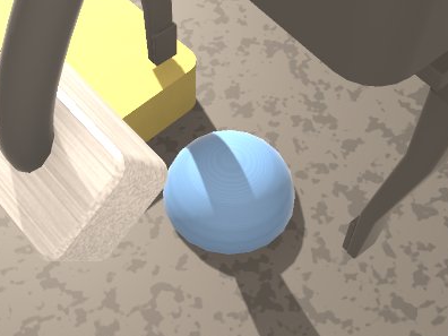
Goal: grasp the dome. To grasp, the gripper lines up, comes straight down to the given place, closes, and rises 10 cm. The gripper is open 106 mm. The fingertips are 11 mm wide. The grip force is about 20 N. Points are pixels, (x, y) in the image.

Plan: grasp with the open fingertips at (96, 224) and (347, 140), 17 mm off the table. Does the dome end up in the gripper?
No
